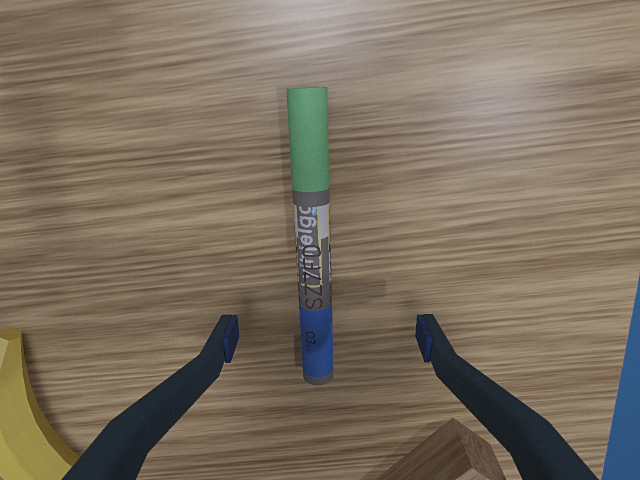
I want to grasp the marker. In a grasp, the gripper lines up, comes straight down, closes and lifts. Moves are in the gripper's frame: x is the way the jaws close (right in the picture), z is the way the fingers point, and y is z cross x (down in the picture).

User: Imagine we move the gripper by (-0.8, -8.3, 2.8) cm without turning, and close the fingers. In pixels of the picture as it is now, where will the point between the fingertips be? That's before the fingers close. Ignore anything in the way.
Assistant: (305, 112)

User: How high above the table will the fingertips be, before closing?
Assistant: 0.6 cm

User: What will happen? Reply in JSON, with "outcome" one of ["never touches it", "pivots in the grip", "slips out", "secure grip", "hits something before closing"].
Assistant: {"outcome": "secure grip"}
